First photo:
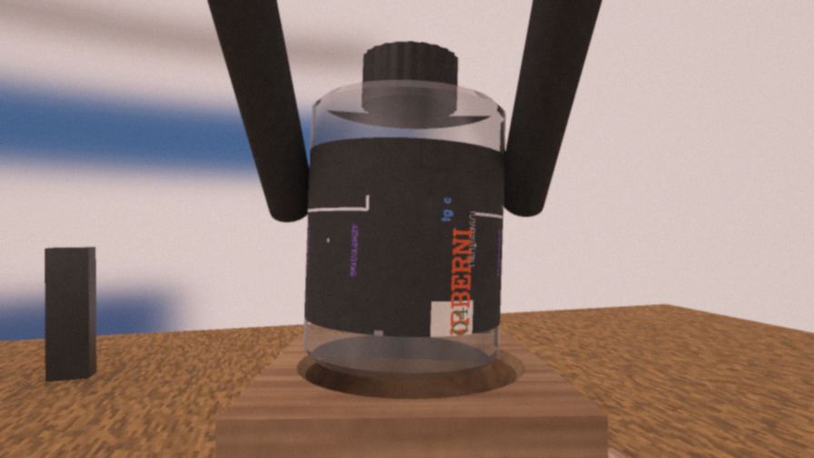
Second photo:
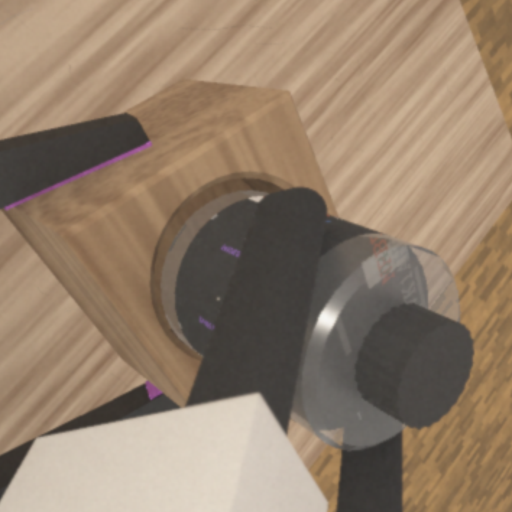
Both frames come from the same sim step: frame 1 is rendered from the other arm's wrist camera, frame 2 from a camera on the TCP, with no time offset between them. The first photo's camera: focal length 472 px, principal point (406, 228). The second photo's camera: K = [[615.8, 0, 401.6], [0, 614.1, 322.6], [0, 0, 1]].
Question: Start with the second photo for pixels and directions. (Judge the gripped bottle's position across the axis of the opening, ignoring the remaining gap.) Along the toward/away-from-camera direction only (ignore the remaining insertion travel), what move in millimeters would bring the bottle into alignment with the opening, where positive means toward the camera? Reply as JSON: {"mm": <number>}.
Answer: {"mm": -3.9}
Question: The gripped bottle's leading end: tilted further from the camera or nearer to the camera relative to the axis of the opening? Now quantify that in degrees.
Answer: nearer, 1°
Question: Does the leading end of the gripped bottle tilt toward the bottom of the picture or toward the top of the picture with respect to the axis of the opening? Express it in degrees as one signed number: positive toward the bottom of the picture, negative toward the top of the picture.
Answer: -1
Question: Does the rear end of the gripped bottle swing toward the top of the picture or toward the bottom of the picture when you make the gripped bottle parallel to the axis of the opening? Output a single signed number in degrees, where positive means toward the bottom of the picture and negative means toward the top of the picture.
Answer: -1
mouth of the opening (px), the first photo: (410, 361)
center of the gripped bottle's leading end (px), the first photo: (401, 353)
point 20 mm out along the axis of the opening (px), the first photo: (410, 281)
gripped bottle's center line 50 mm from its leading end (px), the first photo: (407, 149)
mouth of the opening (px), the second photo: (247, 272)
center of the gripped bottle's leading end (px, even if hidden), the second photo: (240, 275)
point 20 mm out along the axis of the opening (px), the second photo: (289, 291)
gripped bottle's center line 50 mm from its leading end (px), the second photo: (363, 338)
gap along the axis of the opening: 2.9 mm
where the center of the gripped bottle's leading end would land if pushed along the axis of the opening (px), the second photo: (234, 272)
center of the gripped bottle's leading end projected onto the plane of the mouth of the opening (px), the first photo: (401, 364)
